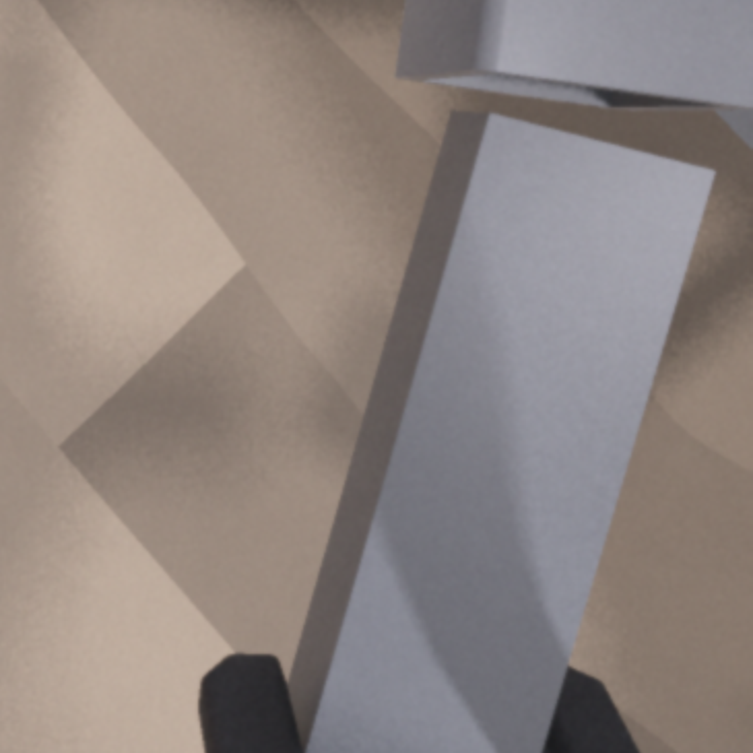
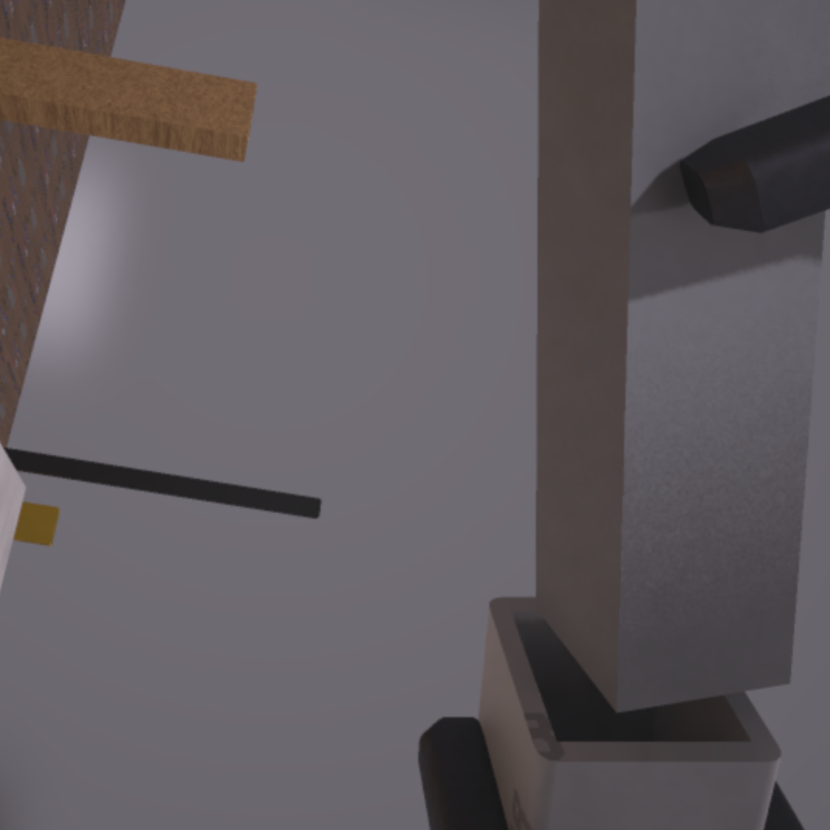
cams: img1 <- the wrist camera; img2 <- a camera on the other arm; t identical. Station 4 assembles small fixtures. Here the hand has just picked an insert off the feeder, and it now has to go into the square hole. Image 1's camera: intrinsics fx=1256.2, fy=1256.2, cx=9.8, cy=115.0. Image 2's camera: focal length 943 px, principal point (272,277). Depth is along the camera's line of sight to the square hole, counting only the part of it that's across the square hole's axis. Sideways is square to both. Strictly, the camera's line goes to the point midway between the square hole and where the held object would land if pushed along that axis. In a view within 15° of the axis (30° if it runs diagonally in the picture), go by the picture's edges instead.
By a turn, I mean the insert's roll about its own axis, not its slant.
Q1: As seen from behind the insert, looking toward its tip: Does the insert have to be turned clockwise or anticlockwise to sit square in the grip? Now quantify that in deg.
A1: Clockwise, 10°
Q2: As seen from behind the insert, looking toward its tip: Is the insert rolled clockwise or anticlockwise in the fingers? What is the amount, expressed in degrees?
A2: Anticlockwise, 10°
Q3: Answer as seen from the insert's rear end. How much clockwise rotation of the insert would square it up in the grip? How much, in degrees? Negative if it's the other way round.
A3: 10
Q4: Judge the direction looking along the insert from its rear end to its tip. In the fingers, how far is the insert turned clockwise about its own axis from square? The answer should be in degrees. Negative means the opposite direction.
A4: -10
